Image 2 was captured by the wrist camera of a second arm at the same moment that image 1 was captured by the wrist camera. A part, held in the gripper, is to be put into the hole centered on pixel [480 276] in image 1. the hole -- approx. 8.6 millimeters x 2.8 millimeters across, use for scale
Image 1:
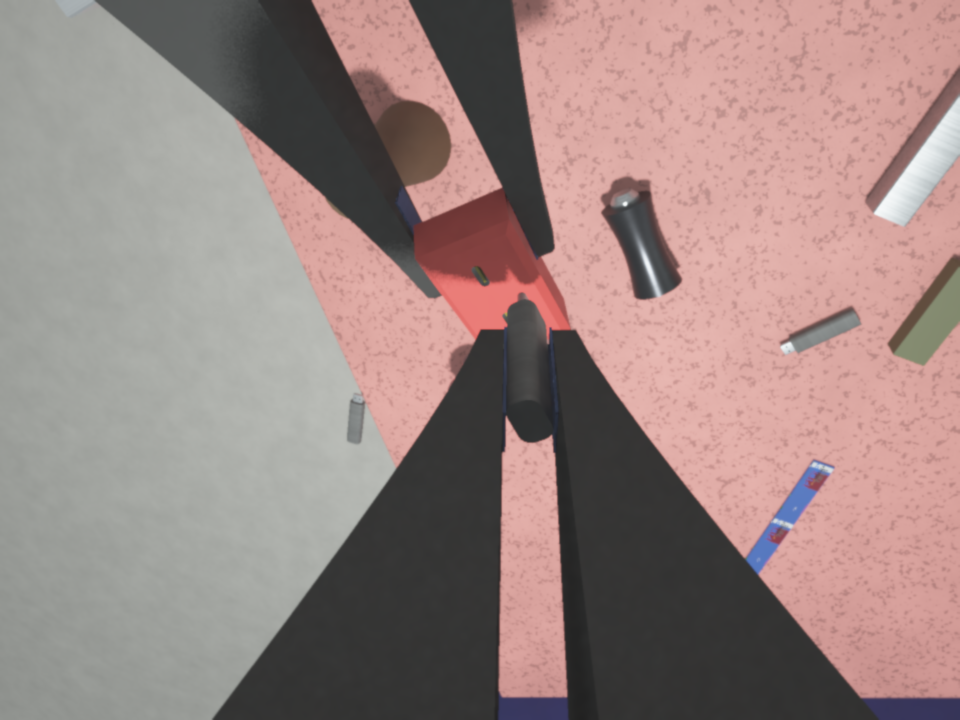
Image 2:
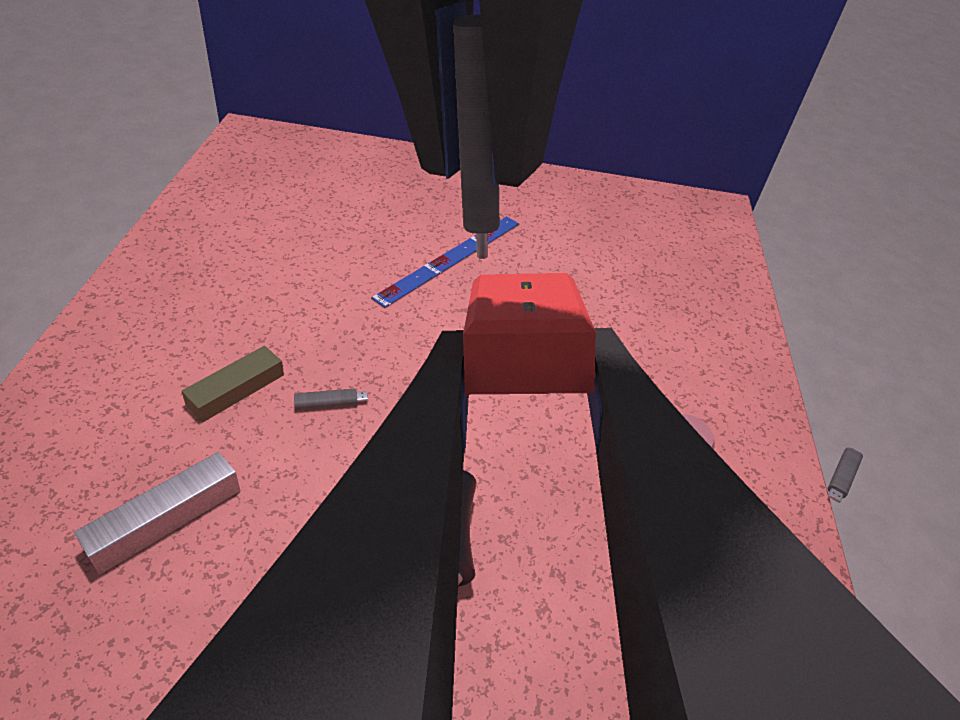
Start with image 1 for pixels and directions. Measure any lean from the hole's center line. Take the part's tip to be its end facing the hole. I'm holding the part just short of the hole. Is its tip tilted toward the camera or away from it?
Away from the camera.
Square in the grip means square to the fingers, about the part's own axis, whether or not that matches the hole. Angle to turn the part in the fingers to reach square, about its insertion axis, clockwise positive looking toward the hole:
+25°
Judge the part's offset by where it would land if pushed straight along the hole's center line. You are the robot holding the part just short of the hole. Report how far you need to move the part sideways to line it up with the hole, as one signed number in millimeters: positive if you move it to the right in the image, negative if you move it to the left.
-11.0 mm
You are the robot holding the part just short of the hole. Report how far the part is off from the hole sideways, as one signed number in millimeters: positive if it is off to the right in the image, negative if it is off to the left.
+11.0 mm
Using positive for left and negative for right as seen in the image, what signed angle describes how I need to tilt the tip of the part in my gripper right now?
5°
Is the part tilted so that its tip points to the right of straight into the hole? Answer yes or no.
yes
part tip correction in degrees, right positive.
-5
